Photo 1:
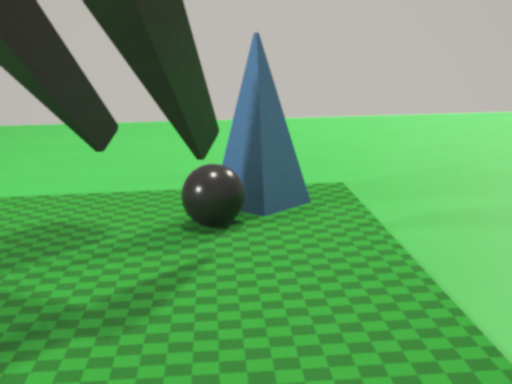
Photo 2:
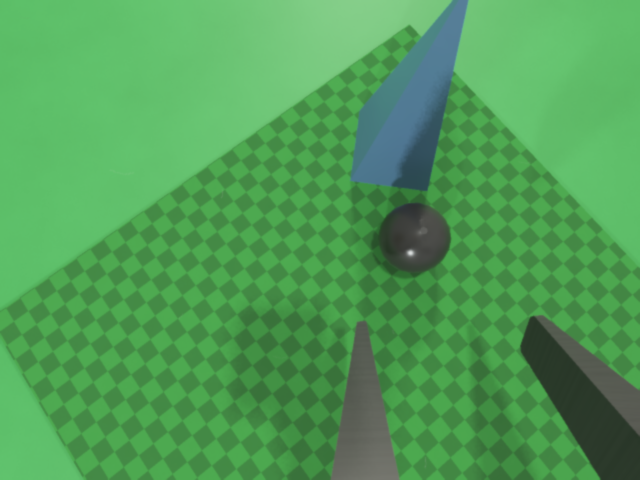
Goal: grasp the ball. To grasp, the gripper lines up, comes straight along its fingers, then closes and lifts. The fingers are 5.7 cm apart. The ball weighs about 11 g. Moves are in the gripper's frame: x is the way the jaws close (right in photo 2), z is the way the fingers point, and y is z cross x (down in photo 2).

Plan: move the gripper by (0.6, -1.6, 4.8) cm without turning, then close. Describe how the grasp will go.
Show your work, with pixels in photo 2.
Open fingertips: (364, 231) and (490, 227)
Their height above the table: 2.3 cm
Way in: clear.
The fingers overlap it by 1.3 cm from their tips.
Width at the pads: 3.1 cm
Once gripped, the pads press on it about 15° from head-on.
Weight: about 11 g
Center of mass: (413, 238)
The pads can hold that.
Answer: It's held firmly, and lifts cleanly.

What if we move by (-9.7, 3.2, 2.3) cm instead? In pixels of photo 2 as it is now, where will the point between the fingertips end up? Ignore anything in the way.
(204, 357)
